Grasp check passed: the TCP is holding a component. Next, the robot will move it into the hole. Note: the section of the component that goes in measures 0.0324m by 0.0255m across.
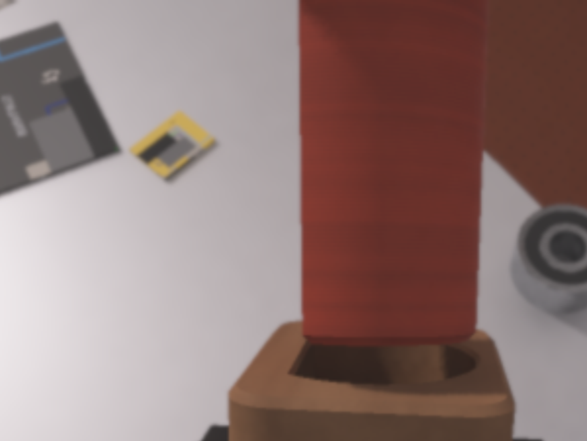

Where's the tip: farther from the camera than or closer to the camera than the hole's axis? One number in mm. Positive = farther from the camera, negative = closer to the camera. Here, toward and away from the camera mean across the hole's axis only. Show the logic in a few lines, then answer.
Tip at (368, 337), hole at (368, 353)
Gap along the axis ≈ 3.9 mm
Pushed straight in, it lands at (367, 363)
Its miss has a component of 9.4 px closer to the camera
Scale that way ≈ 1.59 px/mm
Offset = 9.4 / 1.59 = 5.9 mm
Answer: -5.9

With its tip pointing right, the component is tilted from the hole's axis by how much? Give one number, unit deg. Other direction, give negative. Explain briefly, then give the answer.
Tip at (368, 337)
30 mm back along its center line: (369, 123)
If it were straight, that would be at (373, 120)
The difference has a component of 3.7 px left
At about 7.17 px/mm, that's 3.7 / 7.17 = 0.5 mm
Its rear end leans asin(0.5 / 30) = 1° that way, so its tip points right
Answer: 1

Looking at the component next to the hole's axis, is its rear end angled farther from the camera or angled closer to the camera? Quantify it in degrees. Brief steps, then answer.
If it were straight, the component would be seen about 77° from end-on
It's seen about 86° from end-on
Its rear end leans 86 - 77 = 9° farther from the camera, so its tip points closer to the camera
Answer: farther, 9 deg

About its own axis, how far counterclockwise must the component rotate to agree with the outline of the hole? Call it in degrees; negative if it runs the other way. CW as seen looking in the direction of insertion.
-5
